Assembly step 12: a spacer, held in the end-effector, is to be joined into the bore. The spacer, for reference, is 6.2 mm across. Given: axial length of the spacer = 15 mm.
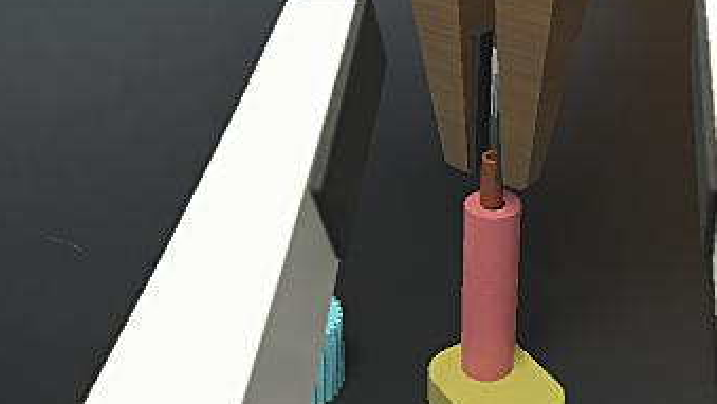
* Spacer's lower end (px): [491, 201]
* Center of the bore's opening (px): [493, 203]
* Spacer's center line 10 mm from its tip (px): [492, 170]
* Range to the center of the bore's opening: 29.4 cm
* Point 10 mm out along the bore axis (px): [494, 171]
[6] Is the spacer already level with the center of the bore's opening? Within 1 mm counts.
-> Yes
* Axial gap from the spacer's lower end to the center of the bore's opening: 0.3 mm
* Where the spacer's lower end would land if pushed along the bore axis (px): [491, 203]
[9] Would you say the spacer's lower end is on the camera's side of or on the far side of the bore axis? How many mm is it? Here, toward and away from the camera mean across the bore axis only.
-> Far side, 0.3 mm
